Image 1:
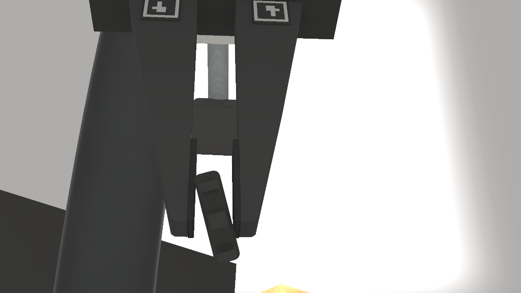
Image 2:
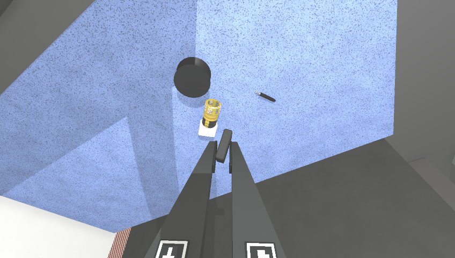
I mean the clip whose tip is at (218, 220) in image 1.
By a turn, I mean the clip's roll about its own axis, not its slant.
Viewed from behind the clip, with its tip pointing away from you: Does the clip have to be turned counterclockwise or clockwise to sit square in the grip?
counterclockwise
